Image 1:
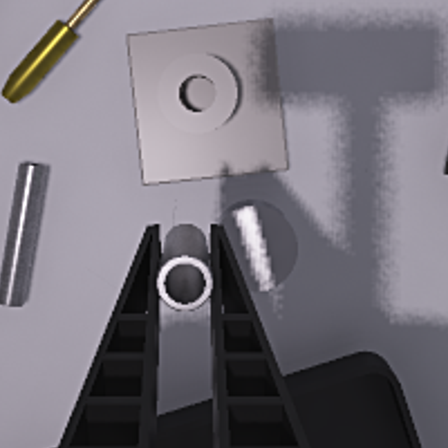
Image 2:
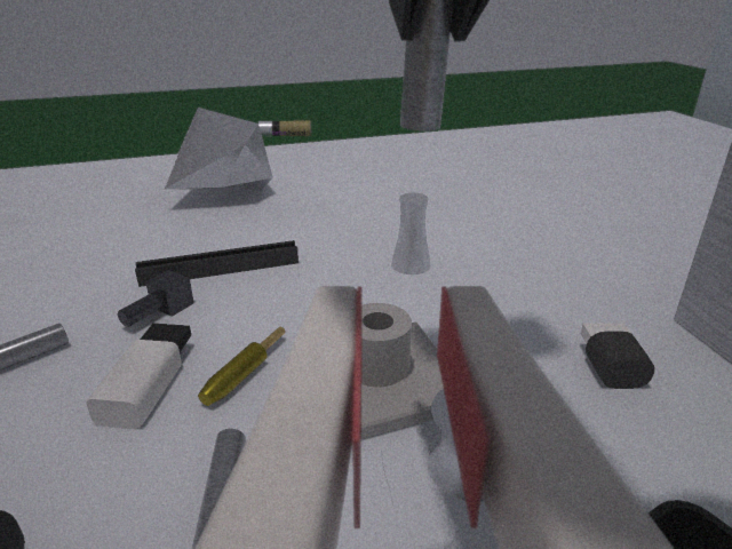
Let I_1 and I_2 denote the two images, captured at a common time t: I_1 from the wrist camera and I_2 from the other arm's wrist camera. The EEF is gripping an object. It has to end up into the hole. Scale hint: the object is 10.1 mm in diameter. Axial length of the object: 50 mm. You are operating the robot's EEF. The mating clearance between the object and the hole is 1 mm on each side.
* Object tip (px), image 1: (185, 245)
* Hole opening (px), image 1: (197, 93)
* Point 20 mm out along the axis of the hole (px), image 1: (195, 91)
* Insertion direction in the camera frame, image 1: [0.04, -0.02, 1.00]
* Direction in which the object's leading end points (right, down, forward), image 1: [0.00, -0.02, 1.00]
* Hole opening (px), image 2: (378, 320)
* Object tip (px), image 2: (420, 125)
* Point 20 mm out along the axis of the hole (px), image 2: (378, 275)
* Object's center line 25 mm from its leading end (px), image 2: (429, 15)
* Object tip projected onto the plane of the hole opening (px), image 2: (408, 384)
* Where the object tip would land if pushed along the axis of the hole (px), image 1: (197, 210)
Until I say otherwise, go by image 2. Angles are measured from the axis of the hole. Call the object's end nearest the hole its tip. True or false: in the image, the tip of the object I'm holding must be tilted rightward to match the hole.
True
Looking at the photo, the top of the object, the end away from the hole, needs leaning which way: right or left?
left
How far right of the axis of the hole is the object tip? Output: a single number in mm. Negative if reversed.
11.2
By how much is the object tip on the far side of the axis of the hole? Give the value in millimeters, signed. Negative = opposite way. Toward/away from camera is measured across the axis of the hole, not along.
-36.1
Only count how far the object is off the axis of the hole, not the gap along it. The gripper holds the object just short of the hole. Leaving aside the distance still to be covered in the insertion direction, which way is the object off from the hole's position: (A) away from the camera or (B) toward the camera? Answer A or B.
B
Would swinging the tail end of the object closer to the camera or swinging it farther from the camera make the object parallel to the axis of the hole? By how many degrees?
Closer, 1 degree
